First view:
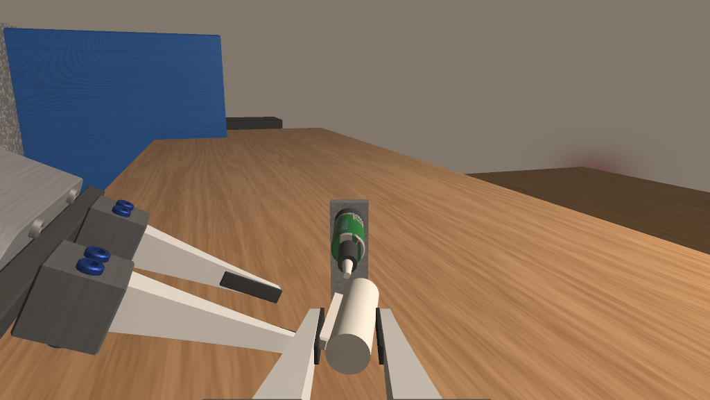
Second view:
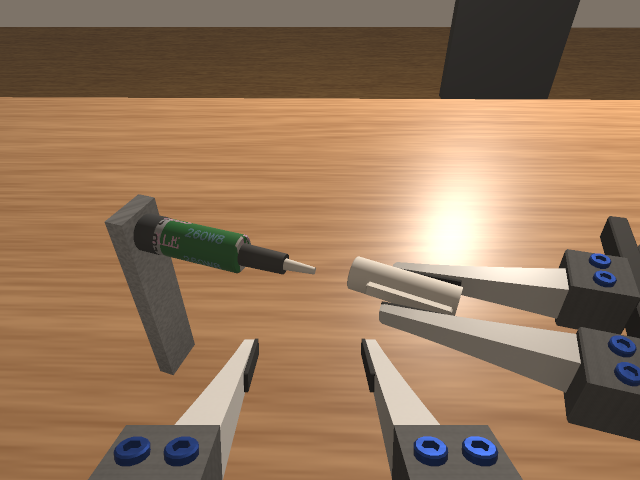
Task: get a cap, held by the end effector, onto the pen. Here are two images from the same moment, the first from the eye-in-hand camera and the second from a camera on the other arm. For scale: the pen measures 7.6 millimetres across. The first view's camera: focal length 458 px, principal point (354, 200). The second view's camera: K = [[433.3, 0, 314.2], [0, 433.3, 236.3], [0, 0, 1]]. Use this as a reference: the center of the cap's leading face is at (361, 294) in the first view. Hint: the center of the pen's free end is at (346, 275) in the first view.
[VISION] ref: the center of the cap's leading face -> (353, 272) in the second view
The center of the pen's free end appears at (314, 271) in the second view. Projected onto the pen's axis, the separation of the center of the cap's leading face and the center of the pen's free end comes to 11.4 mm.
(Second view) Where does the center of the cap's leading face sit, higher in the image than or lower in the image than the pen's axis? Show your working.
Leading end at (353, 272), pen at (314, 271)
Gap along the axis ≈ 11.4 mm
Pushed straight on, it lands at (319, 264)
Its miss has a component of 7.2 px toward the top of the picture
Scale that way ≈ 3.11 px/mm
Offset = 7.2 / 3.11 = 2.3 mm
Answer: Higher
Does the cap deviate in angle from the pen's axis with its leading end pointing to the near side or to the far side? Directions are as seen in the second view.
Far side
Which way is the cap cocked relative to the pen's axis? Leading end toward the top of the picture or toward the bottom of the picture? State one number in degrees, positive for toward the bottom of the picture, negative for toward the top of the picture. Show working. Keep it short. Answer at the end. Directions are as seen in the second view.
Leading end at (353, 272)
30 mm back along its center line: (447, 301)
If it were straight, that would be at (449, 294)
The difference has a component of 7.7 px toward the bottom of the picture
At about 3.35 px/mm, that's 7.7 / 3.35 = 2.3 mm
Its back end leans asin(2.3 / 30) = 4° that way, so its leading end points toward the top of the picture
Answer: -4
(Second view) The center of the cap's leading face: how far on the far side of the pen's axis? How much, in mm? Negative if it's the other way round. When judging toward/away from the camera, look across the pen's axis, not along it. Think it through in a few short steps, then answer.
The second view: leading end at (353, 272), pen at (314, 271)
The first view: leading end at (361, 294), pen at (346, 275)
Let g be the gap along the axis, d the offset away from the second view's camera, and s the offset downward in the second view
s ≈ -2.3 mm
In the second view it looks 12.1 mm out along the axis: 0.97 g + 0.24 d = 12.1
In the first view it looks 4.7 mm across the axis (right is positive): 0.75 d - 0.66 s = 4.7
Solving: g = 11.4 mm, d = 4.2 mm
Answer: 4.2
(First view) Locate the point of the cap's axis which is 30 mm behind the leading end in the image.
(349, 347)
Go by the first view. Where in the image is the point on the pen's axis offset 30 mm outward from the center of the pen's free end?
(344, 320)
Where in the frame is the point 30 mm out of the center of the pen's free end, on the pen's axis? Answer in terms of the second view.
(409, 292)
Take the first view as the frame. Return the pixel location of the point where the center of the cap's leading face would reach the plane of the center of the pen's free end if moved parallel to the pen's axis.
(360, 279)
